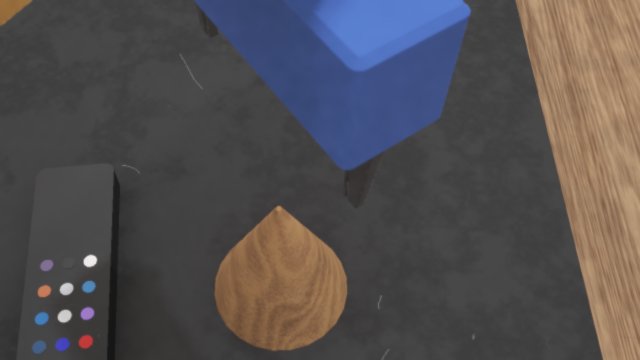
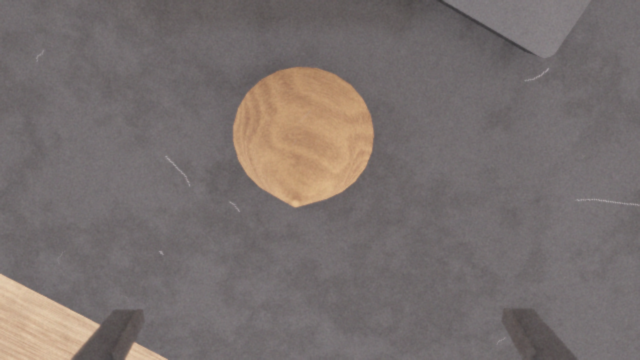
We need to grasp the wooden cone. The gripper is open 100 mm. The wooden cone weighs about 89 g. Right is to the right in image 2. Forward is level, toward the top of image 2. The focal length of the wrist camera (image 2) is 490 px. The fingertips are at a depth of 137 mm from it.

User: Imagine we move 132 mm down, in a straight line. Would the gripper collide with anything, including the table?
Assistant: Yes.

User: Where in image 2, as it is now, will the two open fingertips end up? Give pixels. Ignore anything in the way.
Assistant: (228, 159) and (416, 159)

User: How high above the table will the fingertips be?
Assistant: 18 mm

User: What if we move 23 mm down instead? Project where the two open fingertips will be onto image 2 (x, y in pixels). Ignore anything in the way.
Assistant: (168, 271) and (477, 270)

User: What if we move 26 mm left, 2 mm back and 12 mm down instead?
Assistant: (73, 295) and (401, 294)
